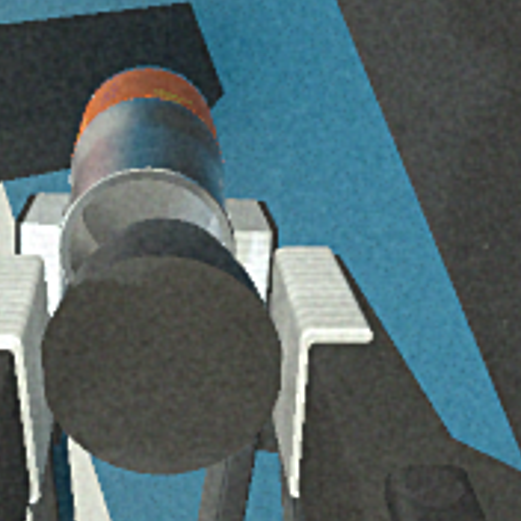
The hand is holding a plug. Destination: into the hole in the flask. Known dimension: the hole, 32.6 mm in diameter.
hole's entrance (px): (146, 253)
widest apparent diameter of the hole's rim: 155 px
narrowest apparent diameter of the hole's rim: 141 px
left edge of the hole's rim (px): (69, 254)
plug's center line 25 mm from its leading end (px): (161, 357)
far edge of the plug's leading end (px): (162, 363)
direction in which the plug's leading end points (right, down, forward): [0.03, -0.38, 0.93]
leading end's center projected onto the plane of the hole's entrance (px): (160, 226)
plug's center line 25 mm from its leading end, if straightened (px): (164, 373)
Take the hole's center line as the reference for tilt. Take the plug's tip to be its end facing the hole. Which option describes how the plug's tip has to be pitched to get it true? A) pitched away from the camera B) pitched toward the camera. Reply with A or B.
B
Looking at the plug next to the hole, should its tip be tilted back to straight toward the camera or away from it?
Its tip should be tilted back toward the camera.
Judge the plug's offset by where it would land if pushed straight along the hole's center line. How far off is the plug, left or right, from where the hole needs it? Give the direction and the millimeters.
2.9 mm right
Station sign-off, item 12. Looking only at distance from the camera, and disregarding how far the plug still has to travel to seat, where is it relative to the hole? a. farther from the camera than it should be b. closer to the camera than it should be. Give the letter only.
b
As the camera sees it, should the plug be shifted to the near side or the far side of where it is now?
the far side
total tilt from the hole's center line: 6 deg
